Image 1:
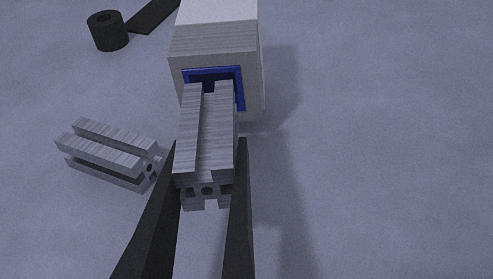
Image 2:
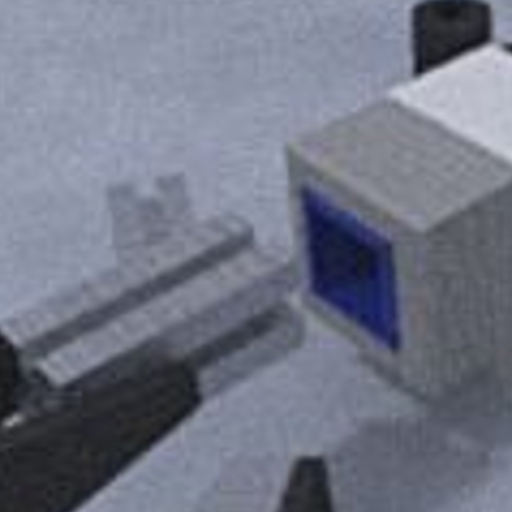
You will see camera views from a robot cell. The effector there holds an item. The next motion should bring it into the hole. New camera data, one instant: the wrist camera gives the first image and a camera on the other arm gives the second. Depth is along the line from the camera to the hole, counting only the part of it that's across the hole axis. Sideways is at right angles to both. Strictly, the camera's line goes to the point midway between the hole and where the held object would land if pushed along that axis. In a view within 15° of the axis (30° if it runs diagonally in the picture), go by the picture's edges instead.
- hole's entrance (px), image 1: x=214, y=91
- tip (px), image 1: x=212, y=101
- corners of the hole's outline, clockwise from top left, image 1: x=188, y=74, x=234, y=71, x=239, y=107, x=196, y=110
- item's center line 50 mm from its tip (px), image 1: x=207, y=190
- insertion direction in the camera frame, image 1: [0.02, -0.70, 0.71]
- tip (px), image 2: x=267, y=276
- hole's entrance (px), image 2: x=346, y=271
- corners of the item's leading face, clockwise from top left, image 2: x=228, y=209, x=299, y=255, x=306, y=343, x=238, y=295
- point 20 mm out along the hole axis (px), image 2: x=265, y=316
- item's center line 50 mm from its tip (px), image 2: x=38, y=400
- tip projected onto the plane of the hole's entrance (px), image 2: x=349, y=232
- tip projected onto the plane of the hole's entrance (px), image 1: x=215, y=73
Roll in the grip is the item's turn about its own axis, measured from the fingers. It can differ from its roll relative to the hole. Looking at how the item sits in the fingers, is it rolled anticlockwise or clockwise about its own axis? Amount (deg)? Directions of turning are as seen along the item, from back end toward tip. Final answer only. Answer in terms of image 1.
0 deg
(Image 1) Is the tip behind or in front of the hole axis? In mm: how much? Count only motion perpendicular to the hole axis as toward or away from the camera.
in front, 10.7 mm
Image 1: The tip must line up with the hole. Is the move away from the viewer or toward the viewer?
away
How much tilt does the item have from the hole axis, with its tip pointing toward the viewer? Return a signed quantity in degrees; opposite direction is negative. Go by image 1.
-3
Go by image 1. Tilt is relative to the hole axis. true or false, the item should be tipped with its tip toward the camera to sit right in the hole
true
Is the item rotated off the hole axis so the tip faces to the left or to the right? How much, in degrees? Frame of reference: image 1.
left, 2 deg
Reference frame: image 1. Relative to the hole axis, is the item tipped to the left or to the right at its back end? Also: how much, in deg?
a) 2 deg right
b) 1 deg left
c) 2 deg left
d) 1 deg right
a
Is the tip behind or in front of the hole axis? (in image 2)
in front
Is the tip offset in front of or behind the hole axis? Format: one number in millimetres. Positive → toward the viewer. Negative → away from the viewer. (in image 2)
8.6
